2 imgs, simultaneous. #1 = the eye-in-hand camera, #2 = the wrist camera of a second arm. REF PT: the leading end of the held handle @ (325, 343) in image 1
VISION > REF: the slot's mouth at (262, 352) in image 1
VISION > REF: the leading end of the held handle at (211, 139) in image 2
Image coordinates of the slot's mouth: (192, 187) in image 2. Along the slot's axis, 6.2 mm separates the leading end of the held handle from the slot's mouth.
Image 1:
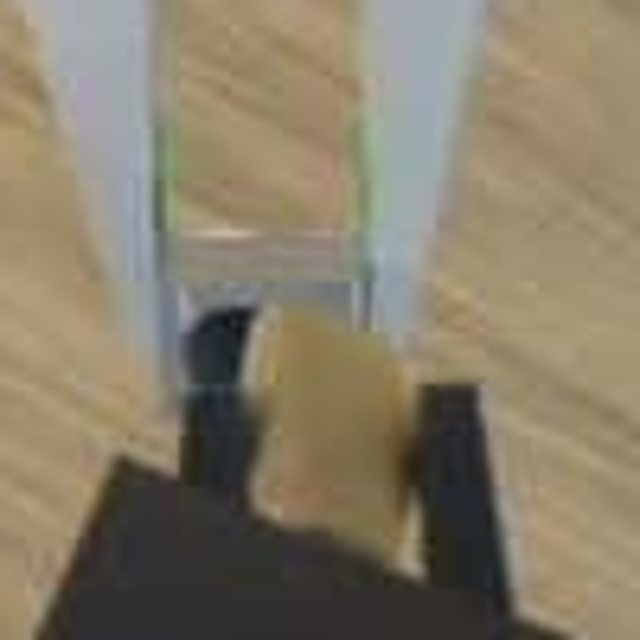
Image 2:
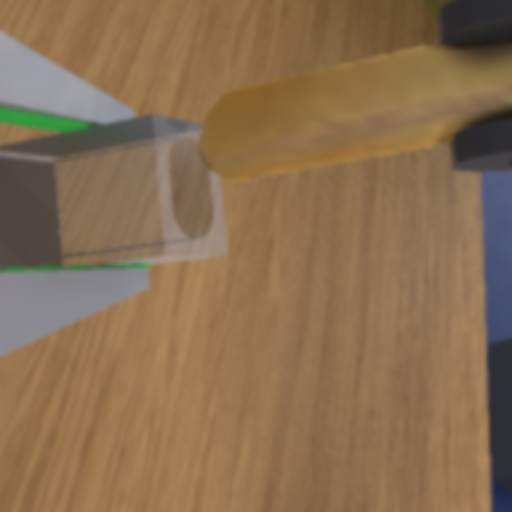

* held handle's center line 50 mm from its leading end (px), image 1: (332, 463)
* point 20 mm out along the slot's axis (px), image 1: (256, 395)
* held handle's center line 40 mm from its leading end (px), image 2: (440, 93)
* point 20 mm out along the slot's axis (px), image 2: (297, 170)
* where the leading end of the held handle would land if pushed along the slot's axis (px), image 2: (179, 145)
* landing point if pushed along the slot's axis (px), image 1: (325, 331)
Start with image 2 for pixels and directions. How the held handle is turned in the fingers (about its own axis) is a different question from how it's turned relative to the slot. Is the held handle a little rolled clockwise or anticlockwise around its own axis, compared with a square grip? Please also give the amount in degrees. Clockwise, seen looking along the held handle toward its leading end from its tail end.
clockwise, 26°
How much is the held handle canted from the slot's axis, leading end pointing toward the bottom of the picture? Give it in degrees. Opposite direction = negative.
1
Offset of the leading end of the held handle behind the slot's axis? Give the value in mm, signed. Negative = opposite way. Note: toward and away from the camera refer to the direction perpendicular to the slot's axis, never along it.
-0.6
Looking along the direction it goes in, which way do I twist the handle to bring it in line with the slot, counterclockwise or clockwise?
Twist it 26° counterclockwise.
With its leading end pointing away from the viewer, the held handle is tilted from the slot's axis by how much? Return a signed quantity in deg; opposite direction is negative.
1
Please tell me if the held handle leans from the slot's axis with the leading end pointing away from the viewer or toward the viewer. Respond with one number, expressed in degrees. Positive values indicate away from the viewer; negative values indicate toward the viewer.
1
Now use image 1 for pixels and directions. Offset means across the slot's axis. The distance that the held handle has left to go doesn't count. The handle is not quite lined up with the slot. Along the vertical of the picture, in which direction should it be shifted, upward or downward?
Downward
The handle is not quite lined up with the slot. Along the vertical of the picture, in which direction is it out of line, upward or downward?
Upward
